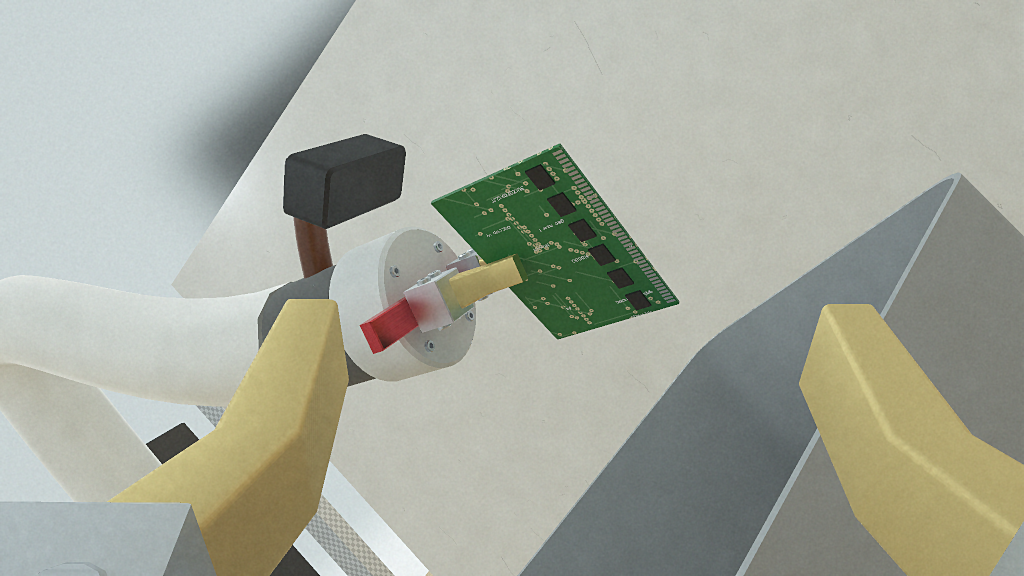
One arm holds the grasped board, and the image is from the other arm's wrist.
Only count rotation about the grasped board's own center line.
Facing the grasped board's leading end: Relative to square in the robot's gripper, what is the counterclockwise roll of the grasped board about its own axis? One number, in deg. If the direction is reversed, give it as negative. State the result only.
+29.6
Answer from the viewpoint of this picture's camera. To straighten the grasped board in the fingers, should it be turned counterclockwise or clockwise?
clockwise
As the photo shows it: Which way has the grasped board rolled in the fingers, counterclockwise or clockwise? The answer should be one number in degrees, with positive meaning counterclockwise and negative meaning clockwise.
+29.6
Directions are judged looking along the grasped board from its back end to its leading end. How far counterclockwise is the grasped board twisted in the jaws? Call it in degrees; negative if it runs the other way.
-29.6
